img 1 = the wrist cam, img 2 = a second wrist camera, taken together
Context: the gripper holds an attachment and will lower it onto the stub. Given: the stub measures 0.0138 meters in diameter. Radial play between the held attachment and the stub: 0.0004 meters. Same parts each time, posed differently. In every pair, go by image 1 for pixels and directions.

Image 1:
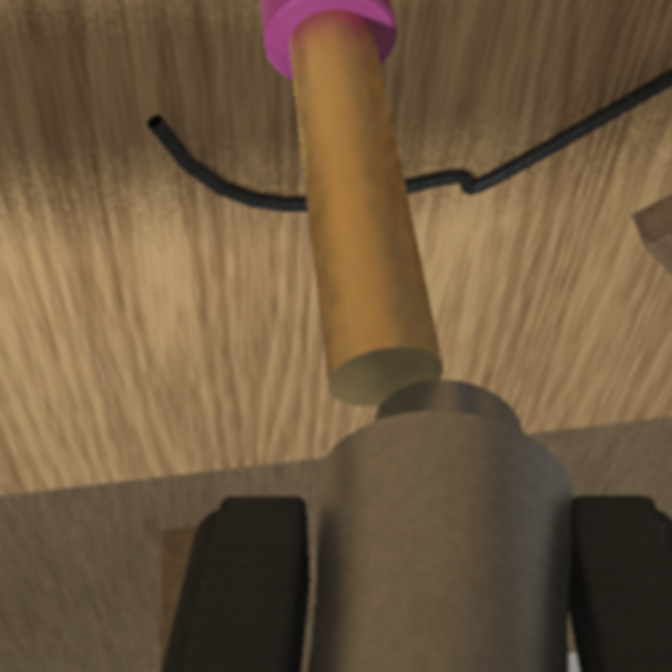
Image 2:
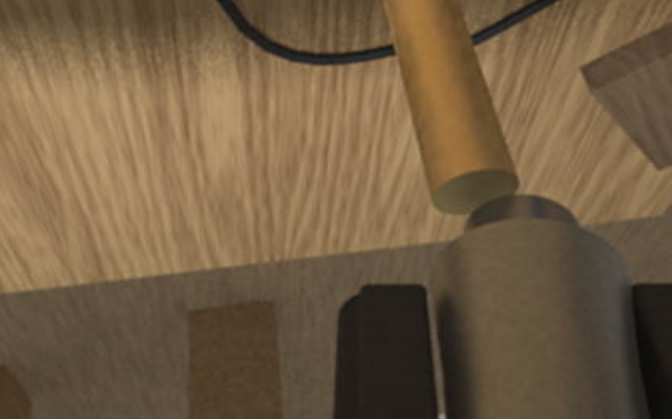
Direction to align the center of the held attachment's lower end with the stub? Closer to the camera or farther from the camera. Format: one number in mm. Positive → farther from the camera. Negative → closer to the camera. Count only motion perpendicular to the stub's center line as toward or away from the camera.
-6.7

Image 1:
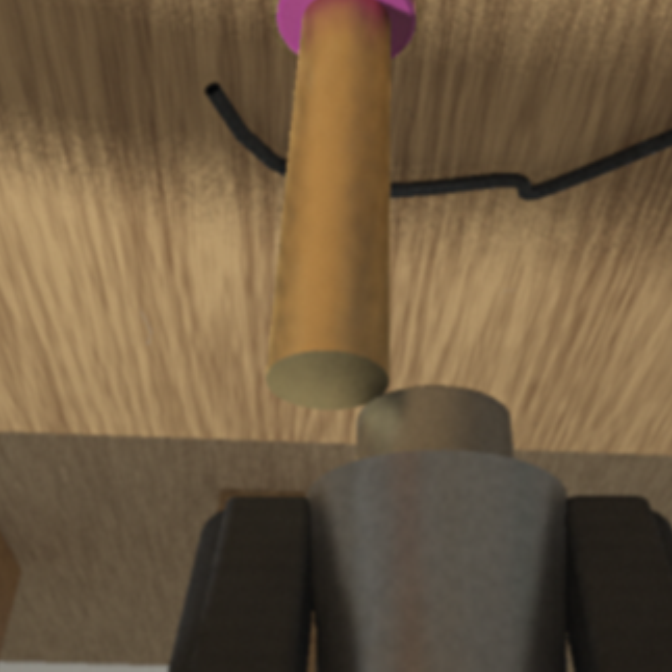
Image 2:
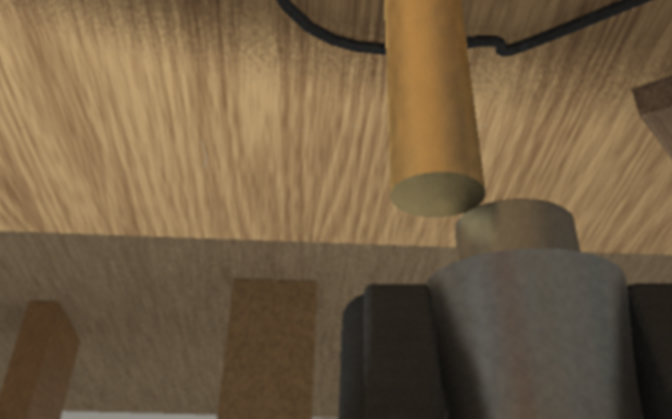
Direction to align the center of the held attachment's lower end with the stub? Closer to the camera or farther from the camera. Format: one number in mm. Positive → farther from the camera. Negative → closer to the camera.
-7.9

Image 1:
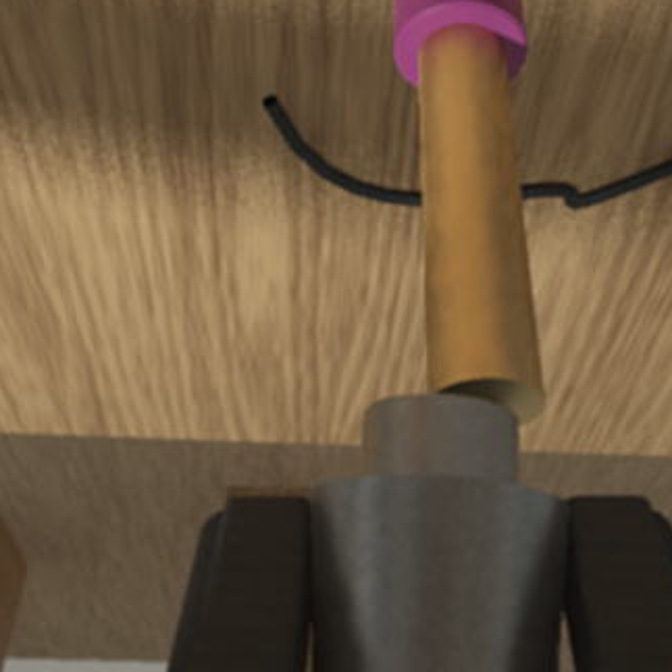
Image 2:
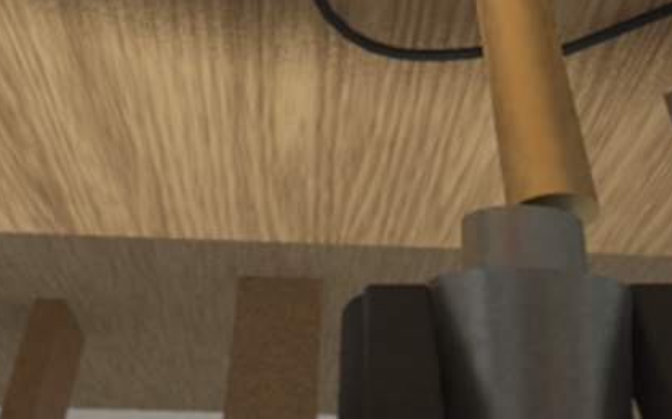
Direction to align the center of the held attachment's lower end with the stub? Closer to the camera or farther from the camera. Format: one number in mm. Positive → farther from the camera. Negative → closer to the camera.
1.6

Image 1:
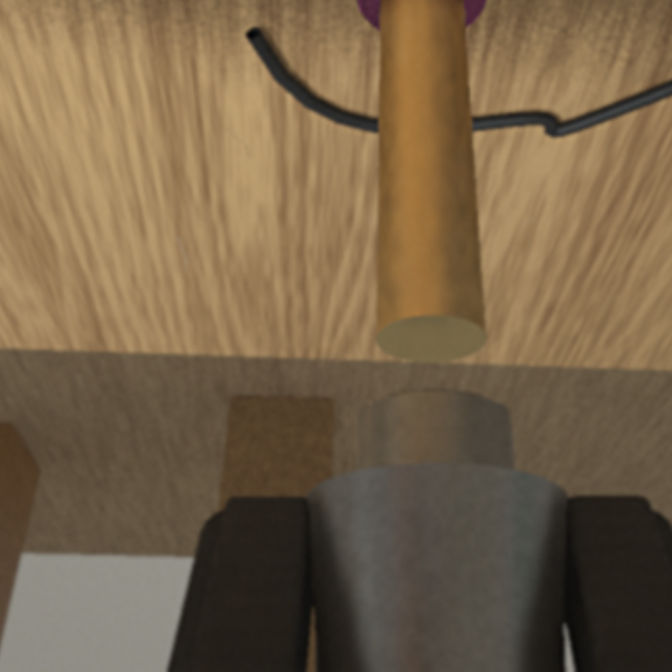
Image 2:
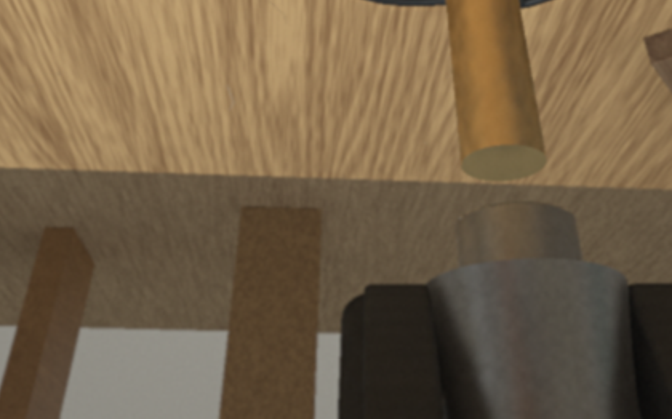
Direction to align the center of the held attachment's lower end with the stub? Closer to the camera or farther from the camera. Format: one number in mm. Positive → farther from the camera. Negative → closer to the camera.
2.5

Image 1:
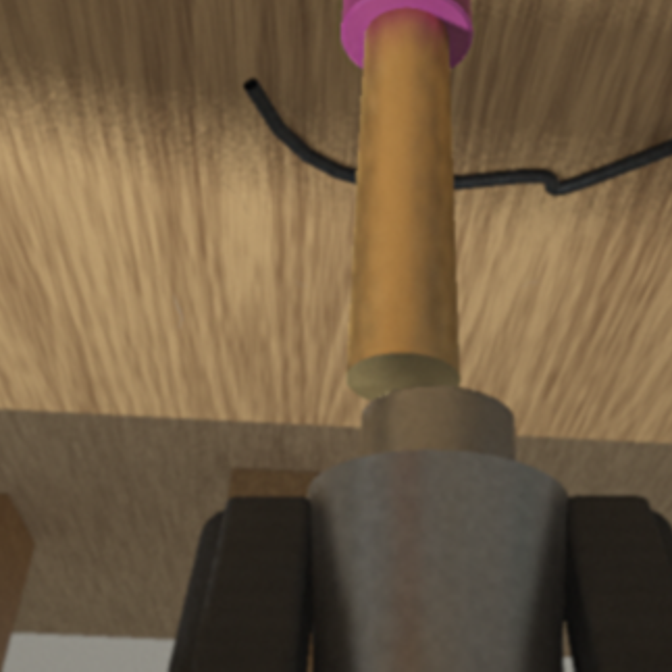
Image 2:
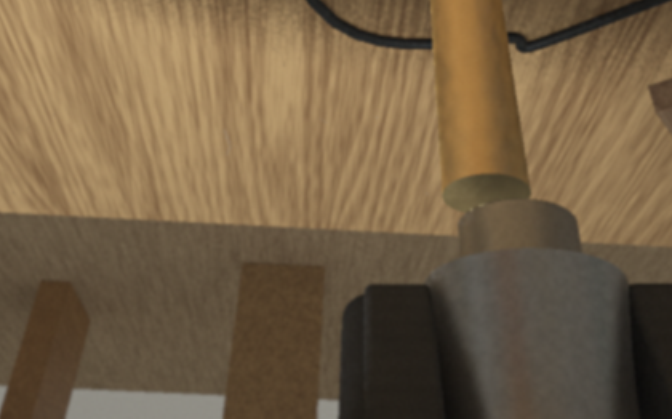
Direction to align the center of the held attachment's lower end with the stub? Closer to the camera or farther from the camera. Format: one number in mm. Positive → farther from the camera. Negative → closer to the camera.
0.0

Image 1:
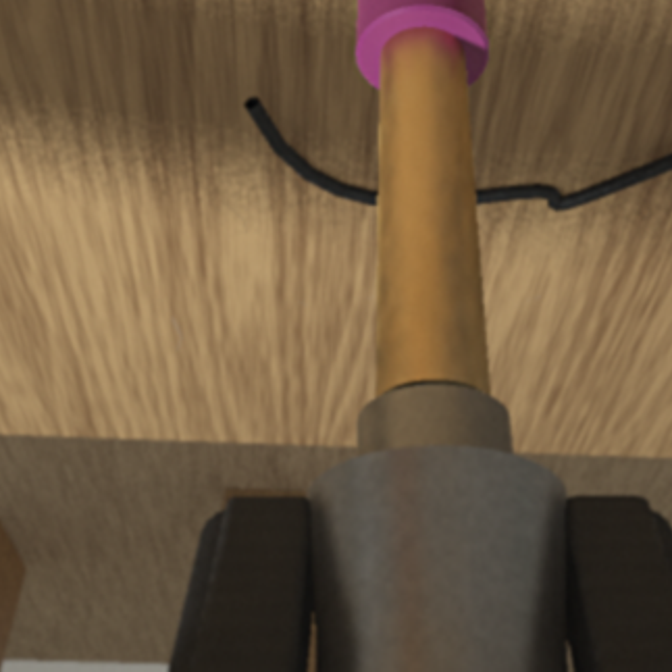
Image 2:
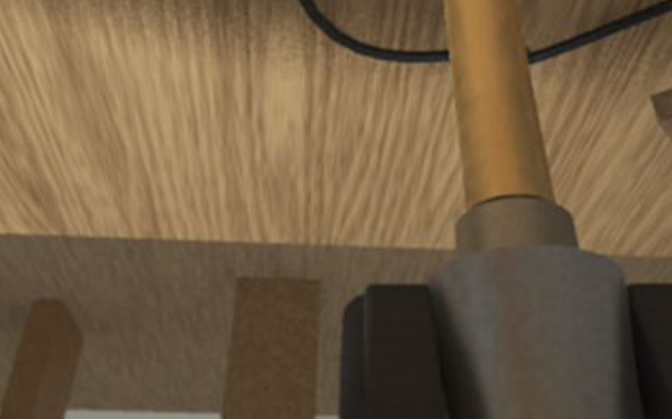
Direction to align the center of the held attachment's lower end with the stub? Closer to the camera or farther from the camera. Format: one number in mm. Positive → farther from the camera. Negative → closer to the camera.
0.0
